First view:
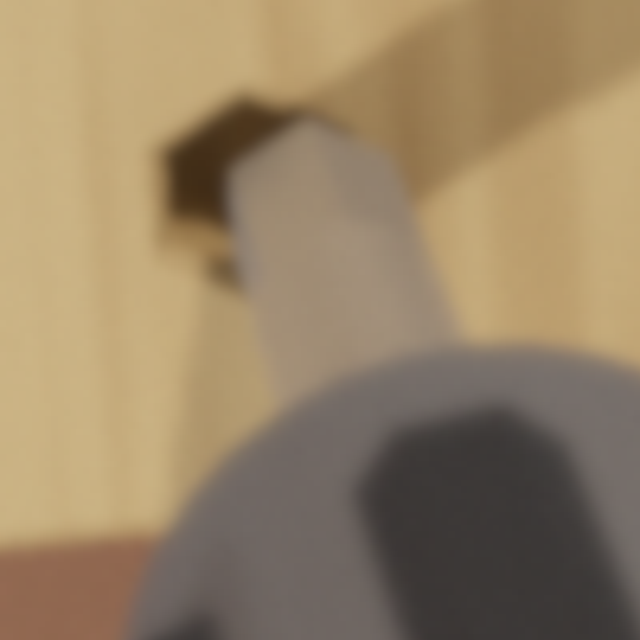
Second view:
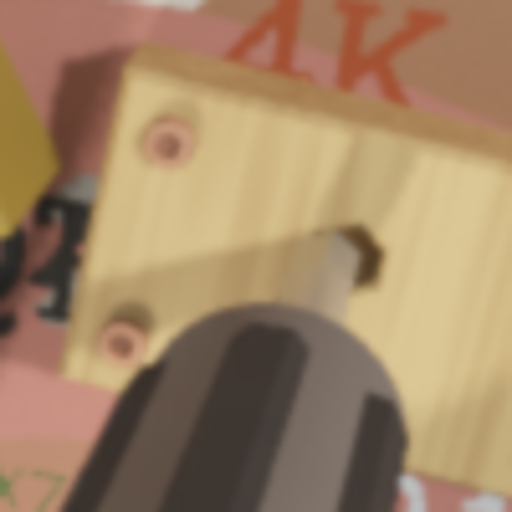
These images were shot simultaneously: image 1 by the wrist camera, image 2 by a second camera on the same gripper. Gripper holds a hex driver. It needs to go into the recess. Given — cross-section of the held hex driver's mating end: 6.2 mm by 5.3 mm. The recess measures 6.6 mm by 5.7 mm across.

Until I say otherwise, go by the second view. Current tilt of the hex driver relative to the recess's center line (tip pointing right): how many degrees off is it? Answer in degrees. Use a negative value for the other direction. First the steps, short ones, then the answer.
Tip at [327, 260]
50 mm back along its center line: [247, 497]
If it were straight, that would be at [247, 497]
The difference has a component of 0.0 px right
At about 14.69 px/mm, that's 0.0 / 14.69 = 0.0 mm
Its tail end leans asin(0.0 / 50) = 0° that way
Answer: 0

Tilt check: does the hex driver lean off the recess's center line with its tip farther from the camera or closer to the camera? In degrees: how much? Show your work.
If it were straight, the hex driver would be seen about 20° from end-on
It's seen about 20° from end-on
Its tail end leans 20 - 20 = 0°
Answer: 0 degrees
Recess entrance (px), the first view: [255, 194]
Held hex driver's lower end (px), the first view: [312, 203]
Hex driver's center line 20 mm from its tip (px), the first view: [394, 431]
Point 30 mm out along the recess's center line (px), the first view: [375, 552]
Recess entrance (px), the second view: [348, 260]
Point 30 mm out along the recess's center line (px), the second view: [308, 386]
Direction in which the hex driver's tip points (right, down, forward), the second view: [0.24, -0.36, 0.90]
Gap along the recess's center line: 1.4 mm
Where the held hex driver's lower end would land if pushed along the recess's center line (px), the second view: [329, 255]
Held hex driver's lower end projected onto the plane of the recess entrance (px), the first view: [306, 188]
